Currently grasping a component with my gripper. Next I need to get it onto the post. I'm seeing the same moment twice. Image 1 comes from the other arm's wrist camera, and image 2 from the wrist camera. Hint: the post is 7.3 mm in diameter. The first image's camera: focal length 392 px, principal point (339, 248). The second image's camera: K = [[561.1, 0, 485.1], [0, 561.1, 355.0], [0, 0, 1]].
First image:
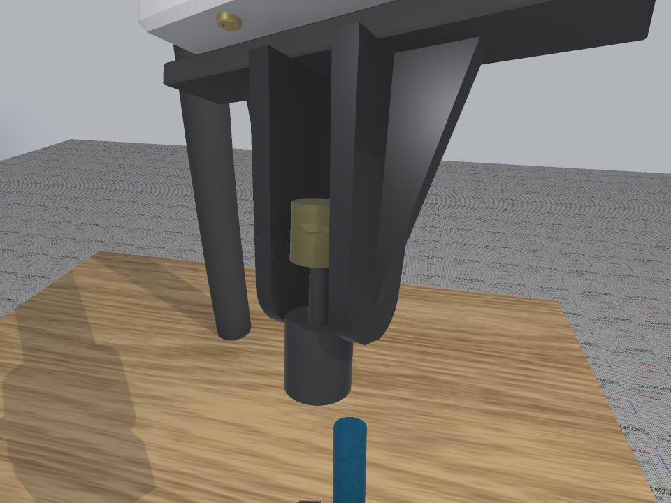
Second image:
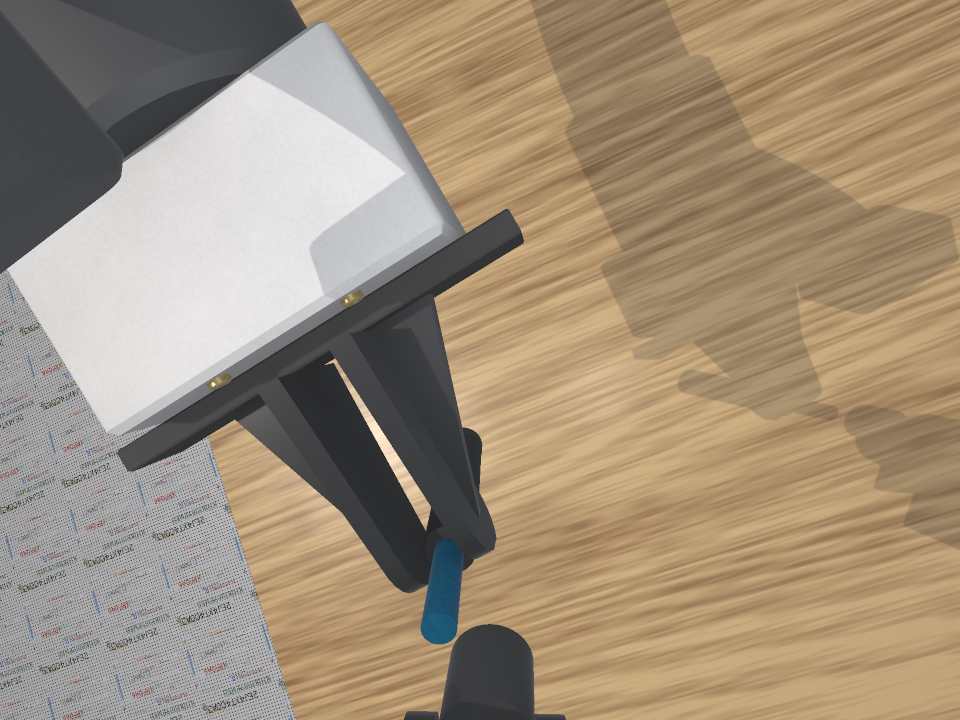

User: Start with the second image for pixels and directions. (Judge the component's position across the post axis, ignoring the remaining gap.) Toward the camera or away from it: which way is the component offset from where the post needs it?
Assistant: Away
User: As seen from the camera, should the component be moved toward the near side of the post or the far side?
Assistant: near
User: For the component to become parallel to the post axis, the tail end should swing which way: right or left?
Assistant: Right
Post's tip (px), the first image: (350, 426)
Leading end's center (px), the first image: (317, 386)
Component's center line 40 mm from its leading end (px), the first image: (322, 216)
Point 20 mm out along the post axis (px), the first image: (351, 339)
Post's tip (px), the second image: (438, 628)
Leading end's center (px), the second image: (491, 659)
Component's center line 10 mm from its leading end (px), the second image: (488, 702)
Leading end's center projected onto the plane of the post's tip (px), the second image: (492, 639)
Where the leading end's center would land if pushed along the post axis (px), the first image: (317, 406)
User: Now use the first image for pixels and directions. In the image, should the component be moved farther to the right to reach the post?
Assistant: Yes
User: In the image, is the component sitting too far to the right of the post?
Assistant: No
